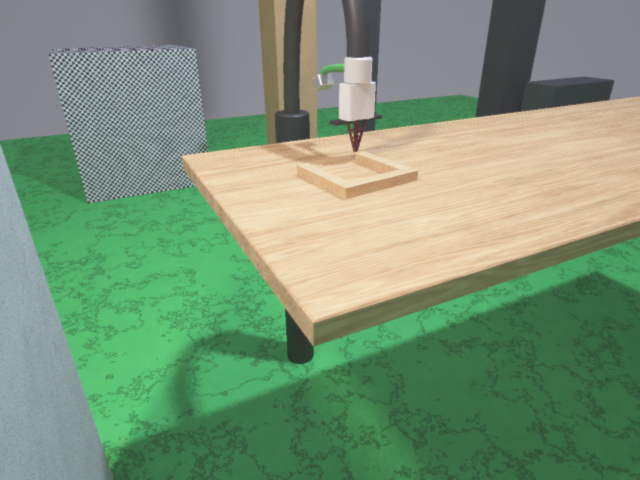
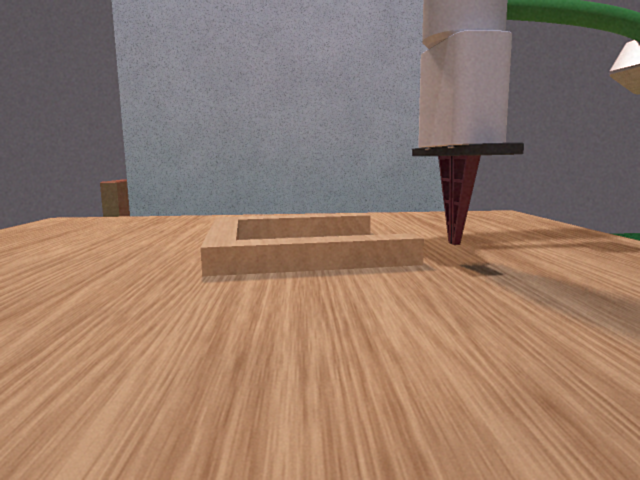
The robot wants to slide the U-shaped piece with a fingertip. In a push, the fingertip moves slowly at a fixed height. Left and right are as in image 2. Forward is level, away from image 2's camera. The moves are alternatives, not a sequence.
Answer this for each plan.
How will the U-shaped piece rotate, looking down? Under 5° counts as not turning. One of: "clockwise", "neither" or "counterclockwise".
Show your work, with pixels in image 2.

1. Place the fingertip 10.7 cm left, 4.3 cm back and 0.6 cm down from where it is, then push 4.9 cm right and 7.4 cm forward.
Center of mass: (281, 238)
Path: (283, 271) to (359, 245)
Looking along the push, its line passes 5.9 cm right of the center of mass.
Pushing on the right turns it counterclockwise.
Answer: counterclockwise

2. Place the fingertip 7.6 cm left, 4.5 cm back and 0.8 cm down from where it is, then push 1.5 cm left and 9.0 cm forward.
Center of mass: (281, 238)
Path: (338, 274) to (314, 244)
Looking along the push, its line passes 2.4 cm right of the center of mass.
Pushing on the right turns it counterclockwise.
Answer: counterclockwise

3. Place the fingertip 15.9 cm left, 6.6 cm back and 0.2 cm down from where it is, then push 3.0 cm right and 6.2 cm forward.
Center of mass: (281, 238)
Path: (174, 275) to (253, 250)
Looking along the push, its line passes 1.3 cm right of the center of mass.
The fingertip meets that side 36° from head-on, so it slides along it, and the force ends up near the center of mass.
Answer: neither

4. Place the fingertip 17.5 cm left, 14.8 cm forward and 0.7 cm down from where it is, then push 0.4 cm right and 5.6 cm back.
Center of mass: (281, 238)
Path: (228, 224) to (221, 234)
Looking along the push, its line passes 5.1 cm right of the center of mass.
Pushing on the right turns it counterclockwise.
Answer: counterclockwise

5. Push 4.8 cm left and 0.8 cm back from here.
Center of mass: (281, 238)
Path: (454, 244) to (381, 247)
Looking along the push, its line passes 6.9 cm left of the center of mass.
Pushing on the left turns it clockwise.
Answer: clockwise

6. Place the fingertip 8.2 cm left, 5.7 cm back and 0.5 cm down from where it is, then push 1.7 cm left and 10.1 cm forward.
Center of mass: (281, 238)
Path: (329, 275) to (304, 241)
Looking along the push, its line passes 1.6 cm right of the center of mass.
Pushing on the right turns it counterclockwise.
Answer: counterclockwise
